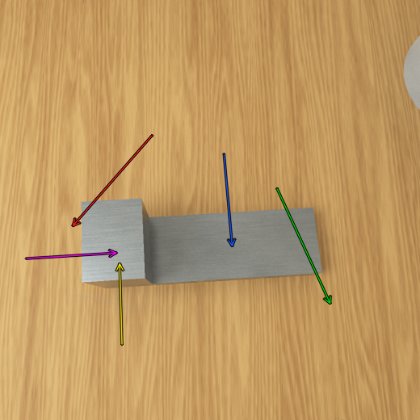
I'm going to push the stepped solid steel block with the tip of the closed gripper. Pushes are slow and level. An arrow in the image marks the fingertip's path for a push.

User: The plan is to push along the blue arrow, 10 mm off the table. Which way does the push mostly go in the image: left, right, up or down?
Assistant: down

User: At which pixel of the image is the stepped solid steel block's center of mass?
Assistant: [176, 247]

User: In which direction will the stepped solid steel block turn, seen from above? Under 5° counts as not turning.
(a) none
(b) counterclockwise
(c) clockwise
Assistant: c
